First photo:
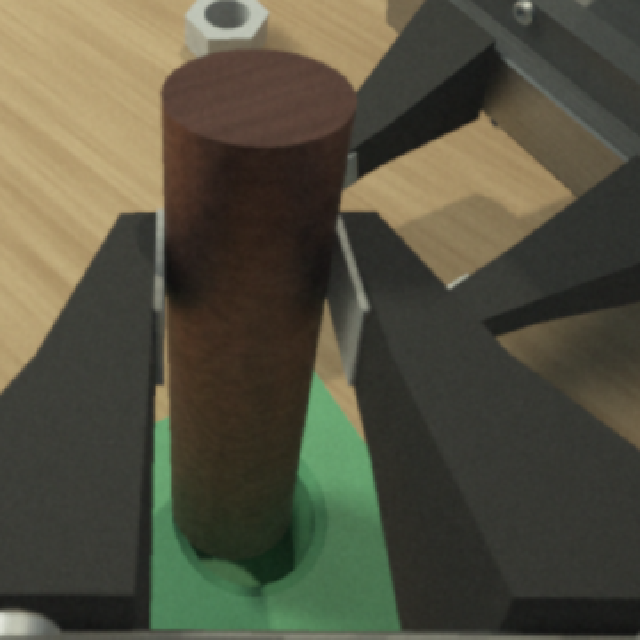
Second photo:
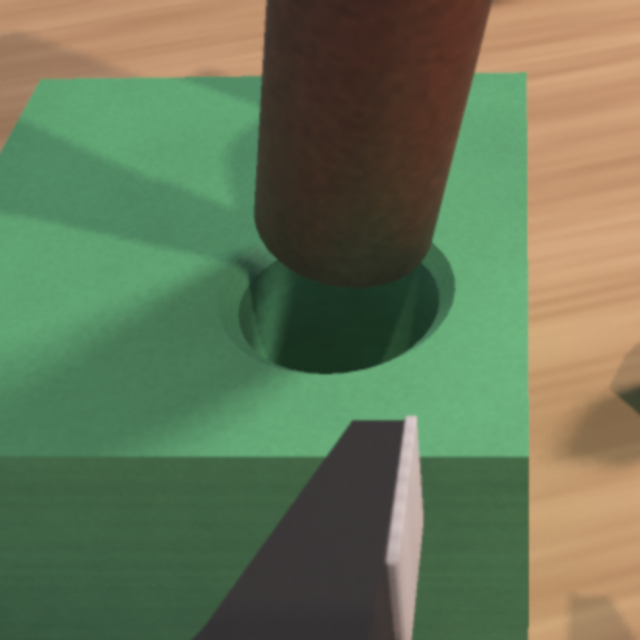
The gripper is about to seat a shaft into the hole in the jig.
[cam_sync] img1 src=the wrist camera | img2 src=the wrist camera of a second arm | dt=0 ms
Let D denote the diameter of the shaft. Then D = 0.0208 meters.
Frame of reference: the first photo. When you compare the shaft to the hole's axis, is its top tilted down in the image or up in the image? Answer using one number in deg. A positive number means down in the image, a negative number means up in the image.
-16
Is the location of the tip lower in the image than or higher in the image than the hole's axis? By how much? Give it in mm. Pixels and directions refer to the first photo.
0 mm
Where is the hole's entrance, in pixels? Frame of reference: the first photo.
x=249, y=511
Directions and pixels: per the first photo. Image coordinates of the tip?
x=231, y=500
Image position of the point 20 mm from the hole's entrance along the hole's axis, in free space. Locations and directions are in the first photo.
x=258, y=478
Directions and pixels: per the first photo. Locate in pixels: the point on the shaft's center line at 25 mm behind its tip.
x=236, y=412
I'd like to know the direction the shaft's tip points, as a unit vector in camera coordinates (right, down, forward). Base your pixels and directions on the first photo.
[0.02, 0.78, 0.62]
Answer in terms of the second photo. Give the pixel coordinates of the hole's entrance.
x=337, y=290
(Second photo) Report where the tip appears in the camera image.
x=345, y=219
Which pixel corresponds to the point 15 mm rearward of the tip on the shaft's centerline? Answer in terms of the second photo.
x=360, y=119
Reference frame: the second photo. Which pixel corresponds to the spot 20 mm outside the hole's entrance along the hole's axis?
x=313, y=147
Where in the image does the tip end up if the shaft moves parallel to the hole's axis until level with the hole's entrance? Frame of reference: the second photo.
x=353, y=272
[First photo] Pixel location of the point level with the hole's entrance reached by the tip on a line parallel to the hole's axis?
x=228, y=512
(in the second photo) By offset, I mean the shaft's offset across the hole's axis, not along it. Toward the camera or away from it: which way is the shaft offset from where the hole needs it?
Away
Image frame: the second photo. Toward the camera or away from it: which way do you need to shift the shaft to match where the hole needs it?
Toward
